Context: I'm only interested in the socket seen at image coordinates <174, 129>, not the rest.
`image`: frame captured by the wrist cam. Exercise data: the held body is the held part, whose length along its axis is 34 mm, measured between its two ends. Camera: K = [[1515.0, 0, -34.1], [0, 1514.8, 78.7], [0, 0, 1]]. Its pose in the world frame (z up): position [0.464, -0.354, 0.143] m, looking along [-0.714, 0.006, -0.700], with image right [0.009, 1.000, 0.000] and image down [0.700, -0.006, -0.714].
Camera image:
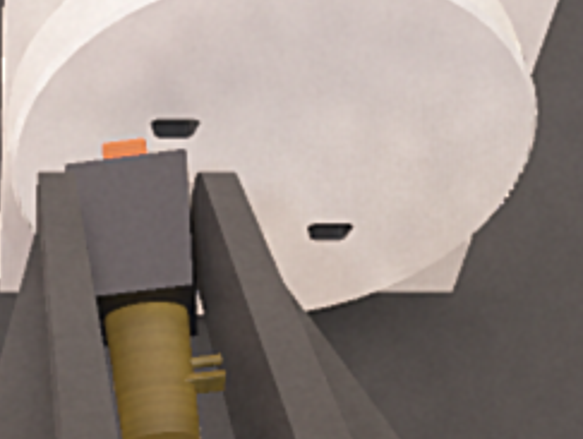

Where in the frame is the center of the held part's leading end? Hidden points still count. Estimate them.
(124, 148)
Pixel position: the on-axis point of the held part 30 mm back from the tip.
(156, 398)
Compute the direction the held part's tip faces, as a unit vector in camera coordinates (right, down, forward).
[0.00, -0.60, 0.80]
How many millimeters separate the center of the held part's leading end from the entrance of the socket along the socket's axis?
7 mm
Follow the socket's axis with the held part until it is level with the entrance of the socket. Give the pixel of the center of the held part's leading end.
(118, 91)
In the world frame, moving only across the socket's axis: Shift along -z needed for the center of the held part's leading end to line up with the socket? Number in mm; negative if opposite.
5
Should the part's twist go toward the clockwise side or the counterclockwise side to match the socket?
clockwise
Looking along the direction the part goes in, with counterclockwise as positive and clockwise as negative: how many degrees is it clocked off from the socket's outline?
10°
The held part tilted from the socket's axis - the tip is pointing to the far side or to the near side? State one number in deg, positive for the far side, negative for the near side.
7
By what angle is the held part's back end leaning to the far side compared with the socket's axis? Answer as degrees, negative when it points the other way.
-7
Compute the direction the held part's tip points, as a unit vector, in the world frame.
[-0.99, 0.01, -0.13]
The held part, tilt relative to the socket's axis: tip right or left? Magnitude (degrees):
Left, 1°
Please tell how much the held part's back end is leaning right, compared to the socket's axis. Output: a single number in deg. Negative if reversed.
1
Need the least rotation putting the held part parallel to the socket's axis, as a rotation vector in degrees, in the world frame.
[0, 7, 0]
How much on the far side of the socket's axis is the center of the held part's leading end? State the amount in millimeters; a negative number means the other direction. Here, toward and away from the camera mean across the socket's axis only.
-6
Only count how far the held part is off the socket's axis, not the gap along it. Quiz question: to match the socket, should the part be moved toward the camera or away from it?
Away from it
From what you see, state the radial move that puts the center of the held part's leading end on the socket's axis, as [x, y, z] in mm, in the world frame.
[0.1, 5.9, -5.3]
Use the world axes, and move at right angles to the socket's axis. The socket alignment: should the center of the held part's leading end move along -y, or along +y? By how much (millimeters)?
+y, 6 mm
